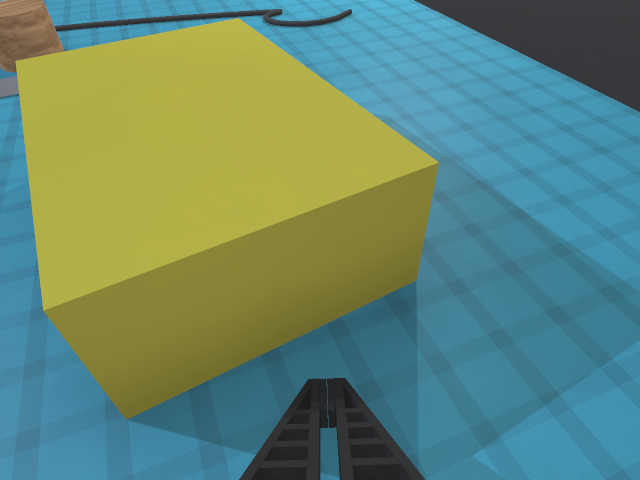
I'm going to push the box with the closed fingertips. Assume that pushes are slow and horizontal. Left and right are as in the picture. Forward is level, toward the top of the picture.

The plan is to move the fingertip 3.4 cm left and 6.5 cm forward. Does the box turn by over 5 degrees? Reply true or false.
false

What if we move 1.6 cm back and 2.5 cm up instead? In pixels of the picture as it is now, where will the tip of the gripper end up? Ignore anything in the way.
[326, 396]

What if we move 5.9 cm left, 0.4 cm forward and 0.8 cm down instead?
[175, 389]
